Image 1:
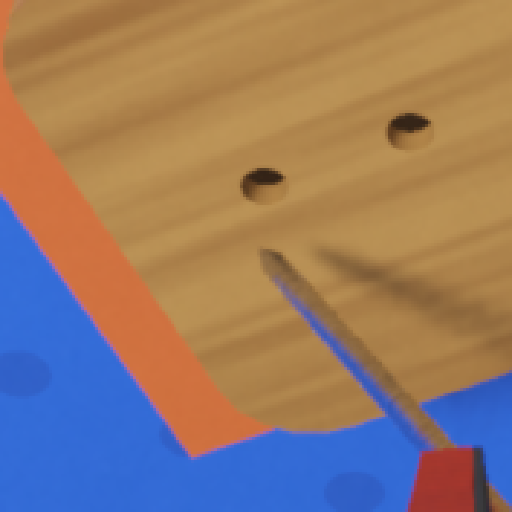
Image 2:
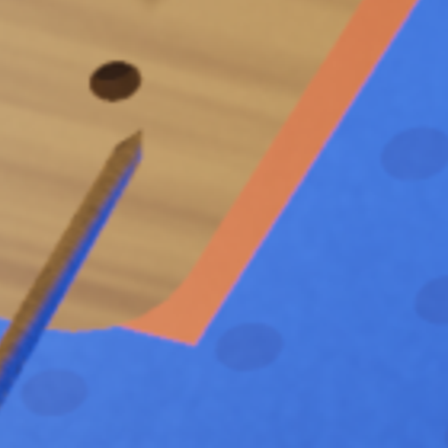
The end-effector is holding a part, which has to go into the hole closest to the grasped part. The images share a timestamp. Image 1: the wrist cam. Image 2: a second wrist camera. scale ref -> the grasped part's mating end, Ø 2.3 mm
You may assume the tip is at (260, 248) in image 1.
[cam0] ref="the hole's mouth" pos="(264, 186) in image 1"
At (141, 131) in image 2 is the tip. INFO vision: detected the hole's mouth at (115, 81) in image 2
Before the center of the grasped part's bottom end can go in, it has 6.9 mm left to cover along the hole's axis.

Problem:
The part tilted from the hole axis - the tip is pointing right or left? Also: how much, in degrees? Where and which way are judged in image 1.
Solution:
Left, 22°

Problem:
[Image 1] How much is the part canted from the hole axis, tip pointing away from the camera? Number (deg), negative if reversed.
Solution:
20

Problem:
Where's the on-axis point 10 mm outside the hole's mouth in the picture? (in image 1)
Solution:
(256, 264)

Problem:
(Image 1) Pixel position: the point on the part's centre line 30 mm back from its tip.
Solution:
(399, 406)

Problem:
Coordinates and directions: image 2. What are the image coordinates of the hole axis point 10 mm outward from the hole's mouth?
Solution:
(138, 167)

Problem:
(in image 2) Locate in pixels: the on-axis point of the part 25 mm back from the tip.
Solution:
(28, 324)

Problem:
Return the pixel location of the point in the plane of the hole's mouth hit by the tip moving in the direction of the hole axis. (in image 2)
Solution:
(125, 73)

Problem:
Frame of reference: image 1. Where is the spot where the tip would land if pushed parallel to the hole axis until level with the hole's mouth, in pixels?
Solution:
(265, 195)

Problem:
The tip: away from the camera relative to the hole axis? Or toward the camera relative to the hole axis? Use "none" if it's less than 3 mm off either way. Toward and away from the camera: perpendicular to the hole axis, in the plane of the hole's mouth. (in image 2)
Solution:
none

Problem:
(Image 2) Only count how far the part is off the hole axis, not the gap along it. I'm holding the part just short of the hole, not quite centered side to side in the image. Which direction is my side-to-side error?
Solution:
Rightward.

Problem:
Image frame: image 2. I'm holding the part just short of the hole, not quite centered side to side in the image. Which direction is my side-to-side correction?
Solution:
Leftward.
